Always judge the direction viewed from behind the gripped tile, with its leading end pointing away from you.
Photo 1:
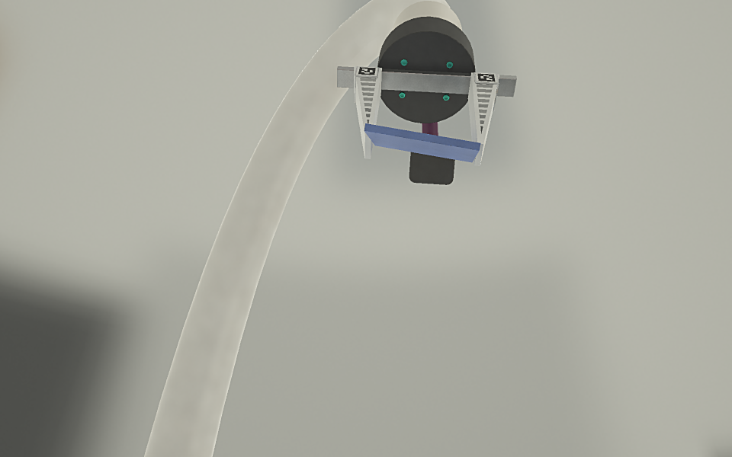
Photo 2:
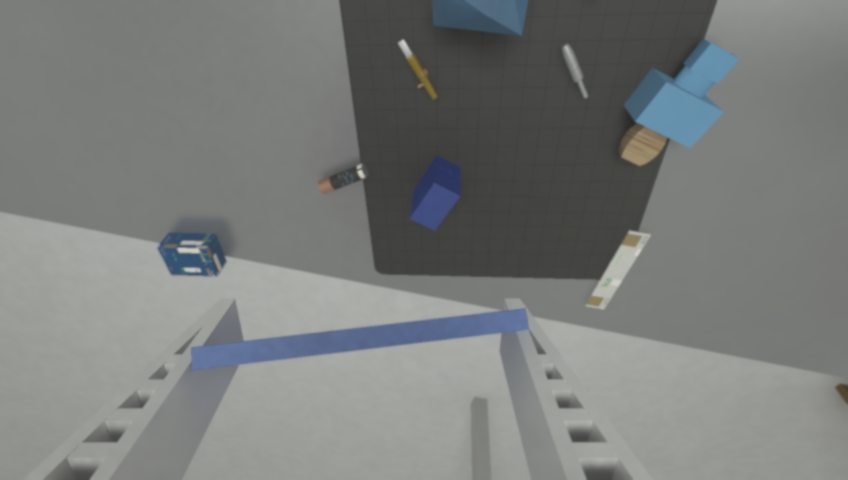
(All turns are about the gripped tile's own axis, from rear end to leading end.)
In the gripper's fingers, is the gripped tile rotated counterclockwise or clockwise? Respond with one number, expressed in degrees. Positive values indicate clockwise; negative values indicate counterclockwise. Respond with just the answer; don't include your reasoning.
-7
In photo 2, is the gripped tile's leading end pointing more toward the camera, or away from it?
Away
